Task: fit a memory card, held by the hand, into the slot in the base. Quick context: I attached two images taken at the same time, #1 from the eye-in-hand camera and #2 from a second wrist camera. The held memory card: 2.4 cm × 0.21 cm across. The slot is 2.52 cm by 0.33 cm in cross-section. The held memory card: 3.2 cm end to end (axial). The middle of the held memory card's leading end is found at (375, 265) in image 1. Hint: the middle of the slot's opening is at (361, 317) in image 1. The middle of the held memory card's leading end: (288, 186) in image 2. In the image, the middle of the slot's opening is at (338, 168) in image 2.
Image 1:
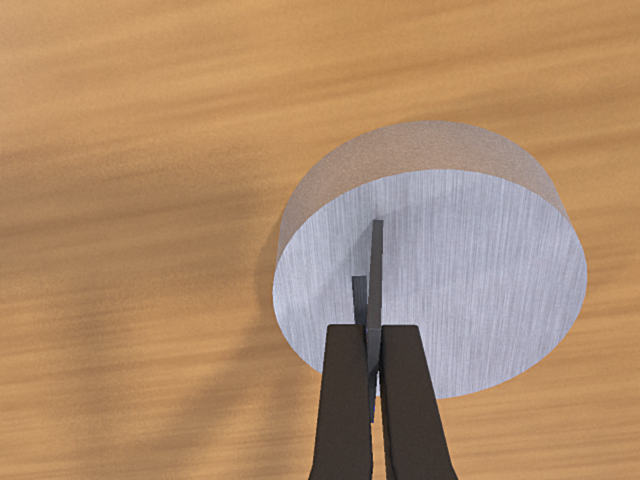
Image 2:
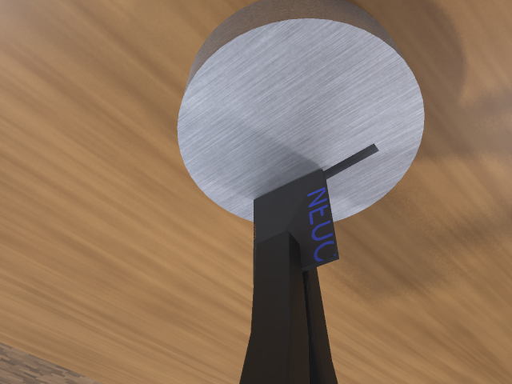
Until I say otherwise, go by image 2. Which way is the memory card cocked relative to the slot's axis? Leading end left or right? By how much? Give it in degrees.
Right, 1 degree
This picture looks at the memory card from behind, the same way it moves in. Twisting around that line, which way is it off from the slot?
Clockwise.
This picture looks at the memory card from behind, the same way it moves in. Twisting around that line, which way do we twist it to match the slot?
Counterclockwise.
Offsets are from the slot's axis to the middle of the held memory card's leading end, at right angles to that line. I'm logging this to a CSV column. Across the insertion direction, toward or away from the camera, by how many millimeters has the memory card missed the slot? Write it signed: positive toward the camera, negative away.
-3.6
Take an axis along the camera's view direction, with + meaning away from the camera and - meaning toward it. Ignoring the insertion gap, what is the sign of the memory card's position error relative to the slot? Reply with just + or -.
+
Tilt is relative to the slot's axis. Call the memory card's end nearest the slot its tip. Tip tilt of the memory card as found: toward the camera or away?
As found, the tip is tilted 4° toward the camera.
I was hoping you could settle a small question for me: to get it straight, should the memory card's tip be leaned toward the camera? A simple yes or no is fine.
No
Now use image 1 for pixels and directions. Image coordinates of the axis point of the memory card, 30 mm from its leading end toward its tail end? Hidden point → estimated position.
(371, 370)
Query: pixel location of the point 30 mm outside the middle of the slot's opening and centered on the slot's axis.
(364, 426)
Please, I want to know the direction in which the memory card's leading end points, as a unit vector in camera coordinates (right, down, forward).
[0.08, -0.60, 0.80]
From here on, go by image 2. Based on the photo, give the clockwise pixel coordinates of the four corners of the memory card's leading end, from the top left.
(253, 199), (321, 168), (325, 172), (257, 203)
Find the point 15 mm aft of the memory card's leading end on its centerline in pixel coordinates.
(291, 222)
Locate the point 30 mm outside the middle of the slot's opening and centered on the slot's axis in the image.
(355, 241)
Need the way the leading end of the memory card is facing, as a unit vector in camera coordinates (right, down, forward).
[0.00, -0.70, 0.72]
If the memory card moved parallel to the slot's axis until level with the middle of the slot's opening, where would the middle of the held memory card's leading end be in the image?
(288, 185)
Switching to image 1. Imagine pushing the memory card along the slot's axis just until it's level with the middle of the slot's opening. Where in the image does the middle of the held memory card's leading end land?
(374, 264)
